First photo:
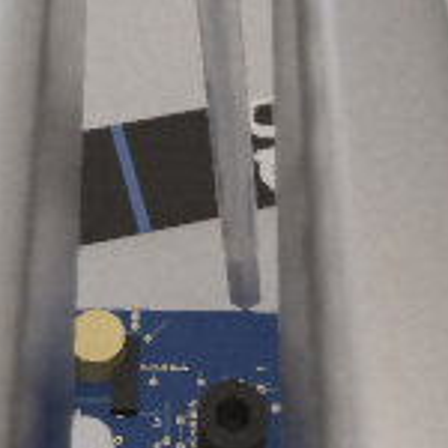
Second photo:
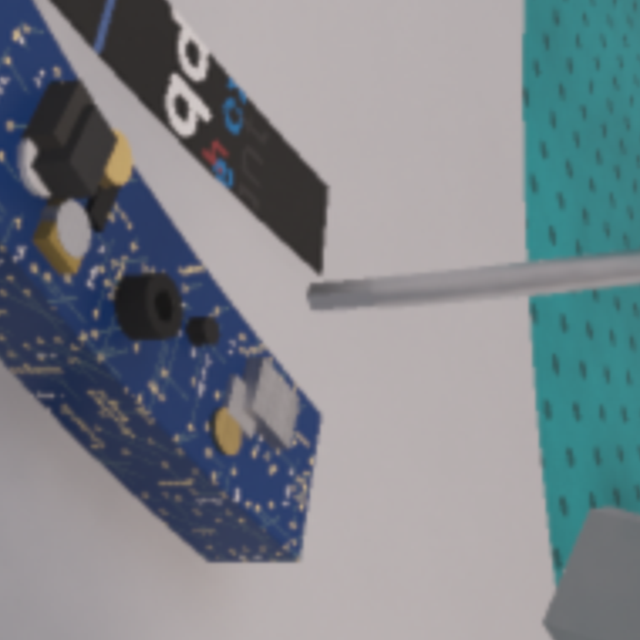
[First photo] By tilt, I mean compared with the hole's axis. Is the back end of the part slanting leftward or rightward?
It slants leftward.

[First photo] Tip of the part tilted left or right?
Right

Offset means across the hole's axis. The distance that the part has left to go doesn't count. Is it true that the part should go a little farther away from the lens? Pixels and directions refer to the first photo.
Yes

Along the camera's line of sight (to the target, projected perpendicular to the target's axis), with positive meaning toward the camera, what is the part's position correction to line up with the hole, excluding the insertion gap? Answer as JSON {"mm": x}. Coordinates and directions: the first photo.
{"mm": -0.8}

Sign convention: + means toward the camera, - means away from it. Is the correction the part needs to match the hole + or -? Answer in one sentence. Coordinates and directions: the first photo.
The correction is -.

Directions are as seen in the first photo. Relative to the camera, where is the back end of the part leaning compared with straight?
Toward the camera

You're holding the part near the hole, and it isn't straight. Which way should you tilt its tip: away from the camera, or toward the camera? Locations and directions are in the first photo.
toward
